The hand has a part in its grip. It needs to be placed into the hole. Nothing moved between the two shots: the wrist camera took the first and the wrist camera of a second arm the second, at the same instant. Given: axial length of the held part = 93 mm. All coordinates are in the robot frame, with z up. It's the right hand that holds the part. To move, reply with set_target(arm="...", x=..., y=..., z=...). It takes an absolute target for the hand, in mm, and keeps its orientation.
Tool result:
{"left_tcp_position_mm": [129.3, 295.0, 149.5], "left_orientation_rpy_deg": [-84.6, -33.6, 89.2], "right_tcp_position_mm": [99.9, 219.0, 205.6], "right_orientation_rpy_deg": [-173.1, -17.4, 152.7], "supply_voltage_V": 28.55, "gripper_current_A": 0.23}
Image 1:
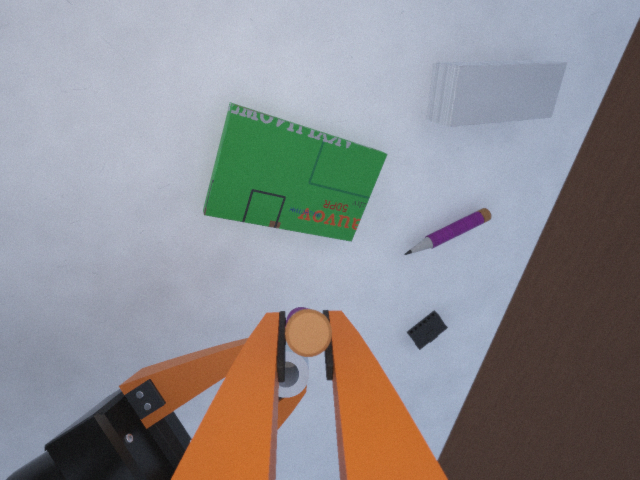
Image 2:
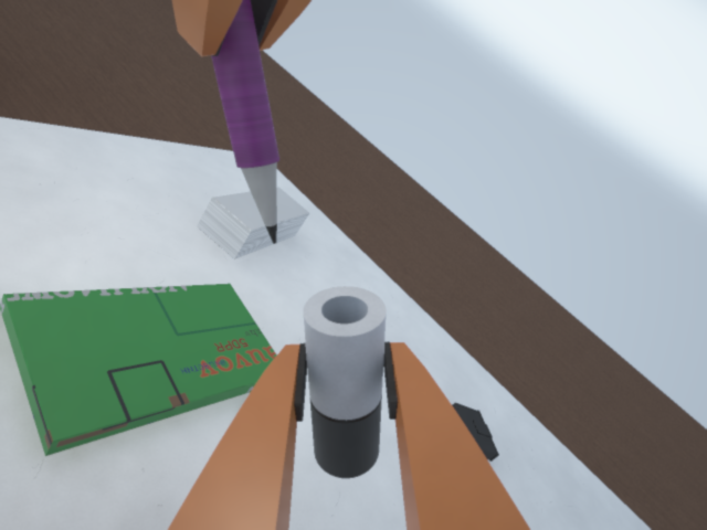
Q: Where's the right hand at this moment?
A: [99.9, 219.0, 205.6]
